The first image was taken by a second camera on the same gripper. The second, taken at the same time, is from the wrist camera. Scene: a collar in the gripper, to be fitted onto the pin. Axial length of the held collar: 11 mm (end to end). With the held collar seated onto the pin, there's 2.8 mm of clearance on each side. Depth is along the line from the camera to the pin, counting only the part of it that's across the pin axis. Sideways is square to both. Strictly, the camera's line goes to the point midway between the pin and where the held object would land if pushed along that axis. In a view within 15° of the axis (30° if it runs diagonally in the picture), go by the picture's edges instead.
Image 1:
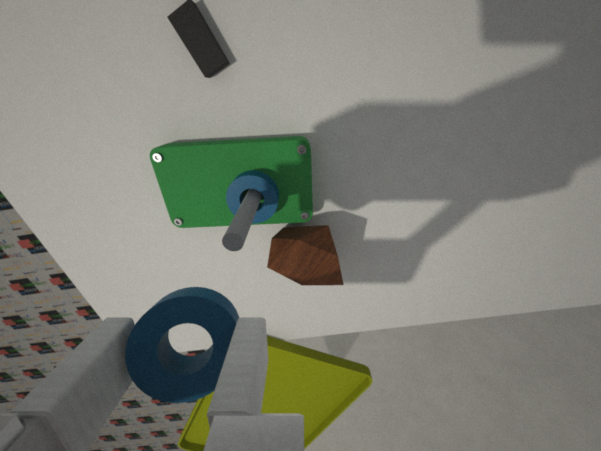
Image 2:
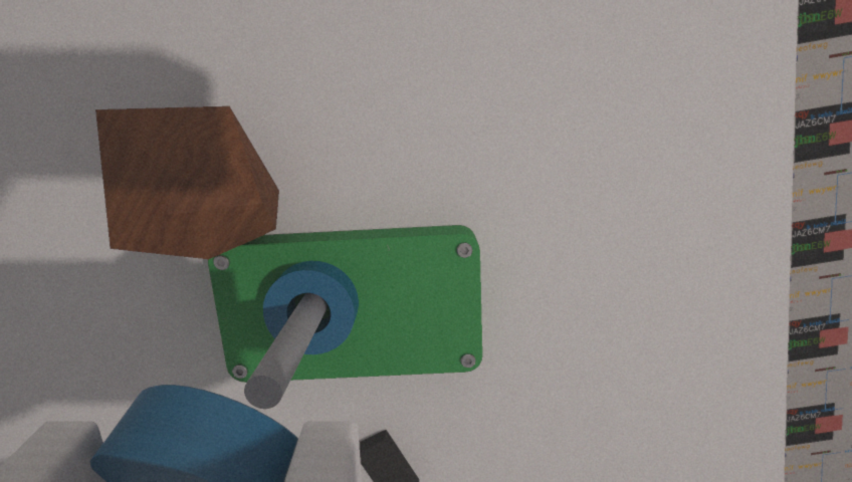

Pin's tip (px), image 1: (232, 242)
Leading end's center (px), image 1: (193, 333)
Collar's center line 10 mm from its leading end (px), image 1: (186, 348)
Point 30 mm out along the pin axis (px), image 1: (209, 292)
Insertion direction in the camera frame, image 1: [0.00, -0.47, 0.88]
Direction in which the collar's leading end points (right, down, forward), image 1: [-0.22, -0.01, 0.97]
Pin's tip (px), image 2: (263, 392)
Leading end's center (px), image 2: (227, 435)
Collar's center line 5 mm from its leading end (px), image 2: (211, 466)
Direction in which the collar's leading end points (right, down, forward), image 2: [0.22, -0.66, 0.71]
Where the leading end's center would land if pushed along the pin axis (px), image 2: (285, 340)
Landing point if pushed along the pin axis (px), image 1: (222, 268)

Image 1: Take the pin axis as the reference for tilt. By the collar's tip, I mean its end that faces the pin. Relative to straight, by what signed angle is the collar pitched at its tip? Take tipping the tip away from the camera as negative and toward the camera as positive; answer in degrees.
-30°

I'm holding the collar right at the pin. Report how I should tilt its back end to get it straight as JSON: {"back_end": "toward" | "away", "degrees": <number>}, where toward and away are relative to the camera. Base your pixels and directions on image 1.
{"back_end": "away", "degrees": 30}

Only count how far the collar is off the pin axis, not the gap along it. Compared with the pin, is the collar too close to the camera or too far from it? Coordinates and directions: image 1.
Too far

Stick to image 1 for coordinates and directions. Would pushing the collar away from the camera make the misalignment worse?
Yes

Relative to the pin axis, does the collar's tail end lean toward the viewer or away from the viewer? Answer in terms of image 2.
Away
